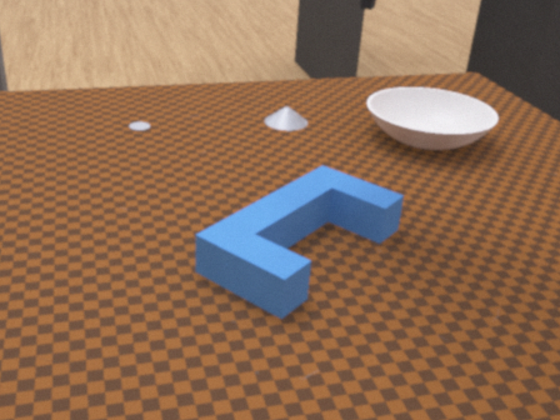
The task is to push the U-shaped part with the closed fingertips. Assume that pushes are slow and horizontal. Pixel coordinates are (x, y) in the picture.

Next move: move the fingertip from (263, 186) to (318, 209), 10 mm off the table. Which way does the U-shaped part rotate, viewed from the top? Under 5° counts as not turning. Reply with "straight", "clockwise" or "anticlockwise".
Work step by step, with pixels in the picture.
In the picture, it goes mostly right.
The center of mass is at (294, 227). Projected to the push's height, it's at (294, 233).
The push's line passes above the center of mass.
Pushing right, above the center of mass, turns it clockwise.
Answer: clockwise
